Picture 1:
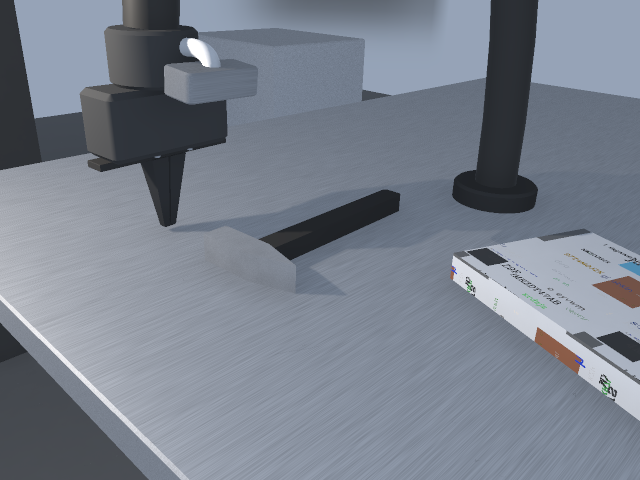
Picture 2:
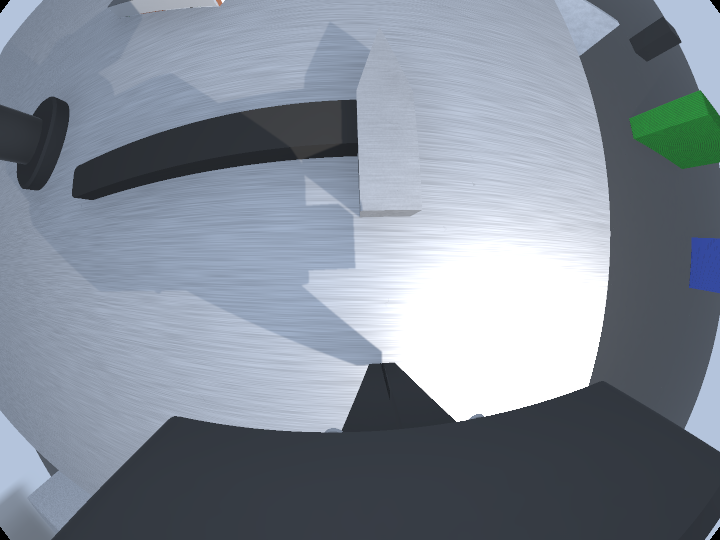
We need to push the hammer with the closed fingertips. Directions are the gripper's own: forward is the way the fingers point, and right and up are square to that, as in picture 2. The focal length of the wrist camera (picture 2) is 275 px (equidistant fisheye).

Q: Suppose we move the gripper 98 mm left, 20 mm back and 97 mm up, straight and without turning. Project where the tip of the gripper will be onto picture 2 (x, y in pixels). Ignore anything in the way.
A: (163, 181)

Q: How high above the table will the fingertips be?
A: 25 mm

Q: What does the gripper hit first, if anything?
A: Nothing
